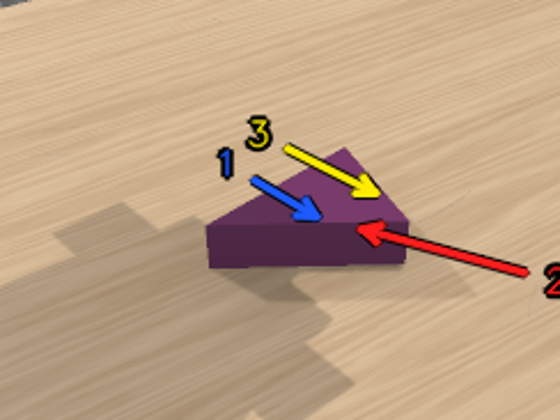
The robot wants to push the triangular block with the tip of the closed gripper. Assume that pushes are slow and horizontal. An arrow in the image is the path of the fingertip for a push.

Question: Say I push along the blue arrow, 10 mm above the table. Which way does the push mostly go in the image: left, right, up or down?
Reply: right

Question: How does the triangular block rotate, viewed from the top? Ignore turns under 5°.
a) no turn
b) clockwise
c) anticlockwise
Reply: a
